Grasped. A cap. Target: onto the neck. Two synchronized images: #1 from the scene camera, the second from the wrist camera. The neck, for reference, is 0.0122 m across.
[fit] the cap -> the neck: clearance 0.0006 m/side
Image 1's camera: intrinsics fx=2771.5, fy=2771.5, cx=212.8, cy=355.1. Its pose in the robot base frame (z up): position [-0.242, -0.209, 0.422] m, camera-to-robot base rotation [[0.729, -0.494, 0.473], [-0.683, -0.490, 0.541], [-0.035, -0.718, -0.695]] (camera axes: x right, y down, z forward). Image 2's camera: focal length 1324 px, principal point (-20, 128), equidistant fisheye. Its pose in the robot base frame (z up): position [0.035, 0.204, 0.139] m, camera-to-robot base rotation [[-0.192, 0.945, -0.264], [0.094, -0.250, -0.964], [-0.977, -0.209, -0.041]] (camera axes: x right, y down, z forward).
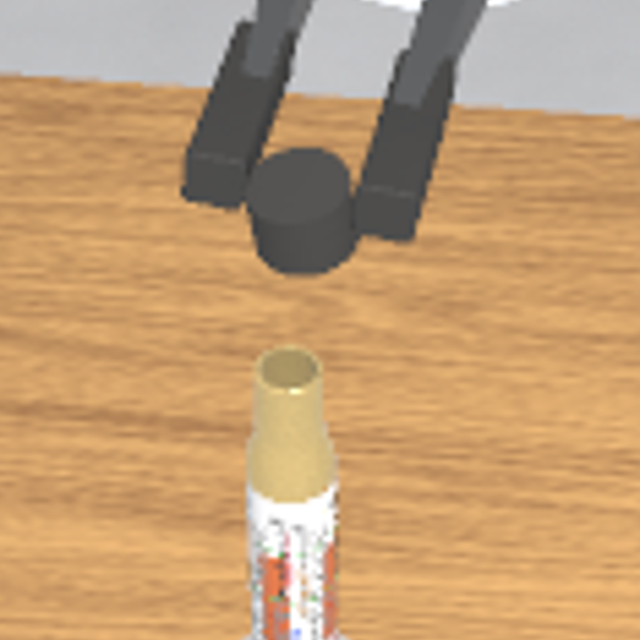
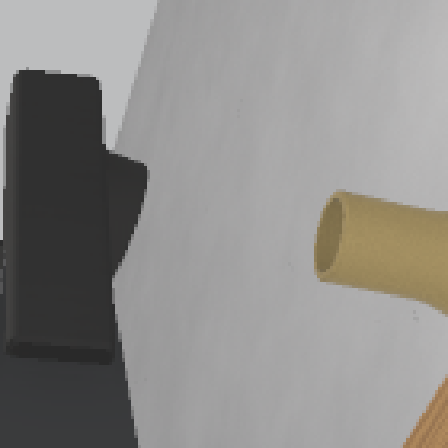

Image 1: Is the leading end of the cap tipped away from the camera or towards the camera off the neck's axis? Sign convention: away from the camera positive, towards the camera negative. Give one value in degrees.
4
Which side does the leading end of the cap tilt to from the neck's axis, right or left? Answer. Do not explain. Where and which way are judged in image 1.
Right
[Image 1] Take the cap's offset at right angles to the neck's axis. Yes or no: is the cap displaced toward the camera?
No
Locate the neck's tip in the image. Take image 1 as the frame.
(288, 368)
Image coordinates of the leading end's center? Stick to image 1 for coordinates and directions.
(308, 239)
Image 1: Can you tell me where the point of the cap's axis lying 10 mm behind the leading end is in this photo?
(299, 197)
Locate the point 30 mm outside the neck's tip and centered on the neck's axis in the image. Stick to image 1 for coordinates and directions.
(285, 239)
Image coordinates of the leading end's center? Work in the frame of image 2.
(121, 231)
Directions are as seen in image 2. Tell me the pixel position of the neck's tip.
(329, 235)
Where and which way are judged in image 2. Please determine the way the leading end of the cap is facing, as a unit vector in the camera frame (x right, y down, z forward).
[0.94, 0.35, 0.04]
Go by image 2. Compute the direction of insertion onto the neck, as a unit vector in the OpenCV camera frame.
[0.98, 0.21, 0.04]
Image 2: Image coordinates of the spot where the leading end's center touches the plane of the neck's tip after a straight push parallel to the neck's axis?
(323, 272)
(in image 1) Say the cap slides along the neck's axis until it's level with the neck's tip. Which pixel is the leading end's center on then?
(309, 355)
